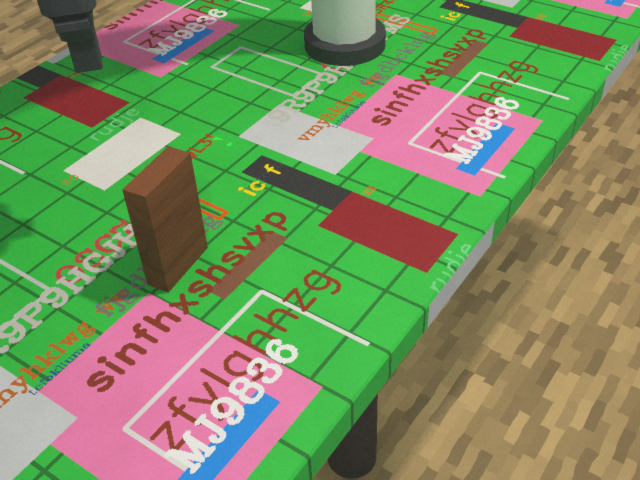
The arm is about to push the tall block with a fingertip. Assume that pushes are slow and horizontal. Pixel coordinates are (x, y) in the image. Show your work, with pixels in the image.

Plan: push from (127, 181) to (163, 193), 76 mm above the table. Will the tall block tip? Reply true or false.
Center of mass: (168, 220)
The push is 76 mm up, and the edge of the base is 10 mm past the center of mass.
Tipping takes table friction over about 0.1, and most tables have more.
Answer: true
